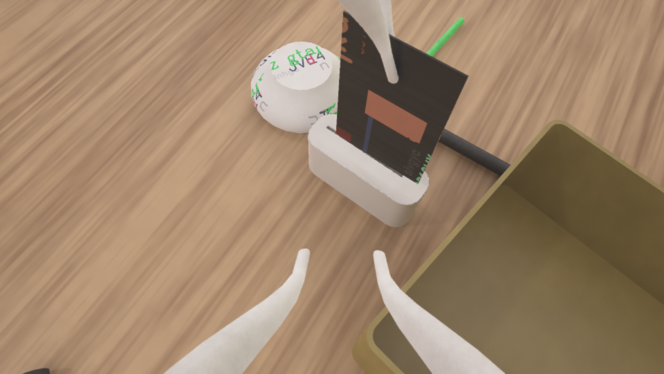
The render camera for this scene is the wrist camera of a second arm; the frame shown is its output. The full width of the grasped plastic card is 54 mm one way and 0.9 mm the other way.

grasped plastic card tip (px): (376, 158)
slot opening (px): (364, 150)
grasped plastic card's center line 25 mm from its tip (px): (382, 133)
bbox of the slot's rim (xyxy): [327, 125, 402, 176]
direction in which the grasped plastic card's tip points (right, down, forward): [-0.03, 0.44, 0.90]
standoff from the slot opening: 13.7 mm
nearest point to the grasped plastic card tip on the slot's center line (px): (366, 138)
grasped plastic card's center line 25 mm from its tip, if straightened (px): (382, 133)

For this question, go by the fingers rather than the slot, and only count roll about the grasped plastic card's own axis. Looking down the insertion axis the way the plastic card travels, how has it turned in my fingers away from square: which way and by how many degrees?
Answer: Clockwise, 28 degrees

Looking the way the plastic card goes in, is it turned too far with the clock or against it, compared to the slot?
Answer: Against it

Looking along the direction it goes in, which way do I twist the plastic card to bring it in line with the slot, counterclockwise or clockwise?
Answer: Twist it 2° clockwise.

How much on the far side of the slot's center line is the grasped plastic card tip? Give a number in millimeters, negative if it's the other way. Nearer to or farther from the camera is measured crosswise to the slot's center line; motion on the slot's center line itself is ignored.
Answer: -11.3

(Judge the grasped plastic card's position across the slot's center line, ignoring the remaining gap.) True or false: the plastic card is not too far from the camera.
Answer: True
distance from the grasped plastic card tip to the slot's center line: 13.7 mm
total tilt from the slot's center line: 1 degree
